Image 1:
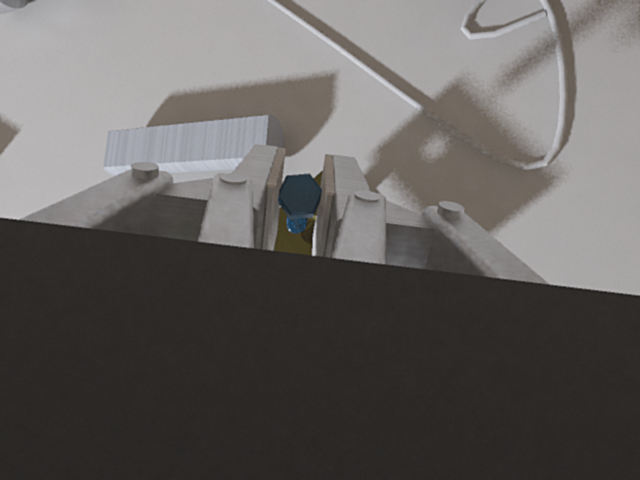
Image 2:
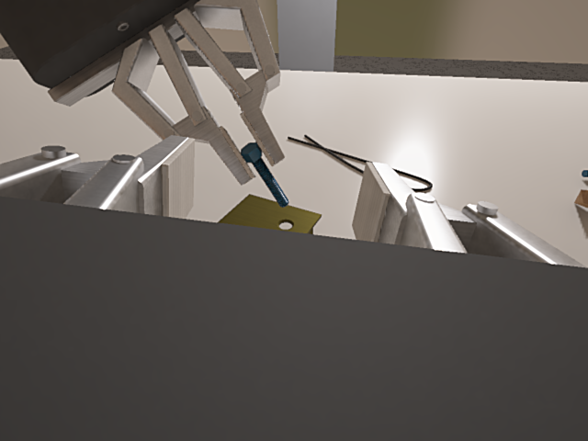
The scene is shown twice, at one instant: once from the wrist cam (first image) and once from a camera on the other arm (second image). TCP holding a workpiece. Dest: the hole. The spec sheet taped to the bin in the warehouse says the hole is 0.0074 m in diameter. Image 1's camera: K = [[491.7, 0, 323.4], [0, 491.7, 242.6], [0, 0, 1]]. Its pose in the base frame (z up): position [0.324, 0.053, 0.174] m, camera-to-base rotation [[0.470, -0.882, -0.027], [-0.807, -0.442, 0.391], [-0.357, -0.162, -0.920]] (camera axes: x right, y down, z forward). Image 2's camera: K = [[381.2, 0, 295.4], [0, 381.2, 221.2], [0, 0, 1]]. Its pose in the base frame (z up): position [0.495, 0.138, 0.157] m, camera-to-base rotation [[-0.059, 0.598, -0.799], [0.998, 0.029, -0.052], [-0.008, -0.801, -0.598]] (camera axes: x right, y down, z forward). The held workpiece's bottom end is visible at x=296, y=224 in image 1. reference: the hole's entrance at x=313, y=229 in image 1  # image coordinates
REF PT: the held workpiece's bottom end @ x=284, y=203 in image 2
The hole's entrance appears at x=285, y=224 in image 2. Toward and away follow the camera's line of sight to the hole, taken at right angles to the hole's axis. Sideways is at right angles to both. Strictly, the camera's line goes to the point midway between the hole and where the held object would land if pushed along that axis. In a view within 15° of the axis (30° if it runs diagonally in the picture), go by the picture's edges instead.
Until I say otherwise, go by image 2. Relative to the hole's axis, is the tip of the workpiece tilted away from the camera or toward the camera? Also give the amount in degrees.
9° away
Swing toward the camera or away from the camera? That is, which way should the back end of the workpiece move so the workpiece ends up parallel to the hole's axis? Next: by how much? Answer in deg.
9° away
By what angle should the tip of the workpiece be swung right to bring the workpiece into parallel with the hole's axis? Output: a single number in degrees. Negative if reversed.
-24
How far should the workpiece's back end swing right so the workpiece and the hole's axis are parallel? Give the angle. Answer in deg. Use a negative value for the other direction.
24
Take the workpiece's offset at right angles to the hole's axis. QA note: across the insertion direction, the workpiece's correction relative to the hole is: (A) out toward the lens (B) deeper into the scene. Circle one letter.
A
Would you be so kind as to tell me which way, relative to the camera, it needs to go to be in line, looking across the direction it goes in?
Toward the camera
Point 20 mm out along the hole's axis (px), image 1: x=287, y=217
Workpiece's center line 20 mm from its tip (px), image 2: x=267, y=178
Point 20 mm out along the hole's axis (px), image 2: x=284, y=194
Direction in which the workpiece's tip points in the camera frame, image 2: [0.41, 0.63, 0.66]
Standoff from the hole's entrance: 14 mm
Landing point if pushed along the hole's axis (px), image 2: x=285, y=223
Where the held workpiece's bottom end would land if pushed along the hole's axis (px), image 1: x=313, y=232
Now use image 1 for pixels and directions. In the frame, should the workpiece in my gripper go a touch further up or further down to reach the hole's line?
up
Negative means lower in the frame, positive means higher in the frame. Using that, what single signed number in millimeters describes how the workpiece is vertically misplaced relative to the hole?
-1 mm
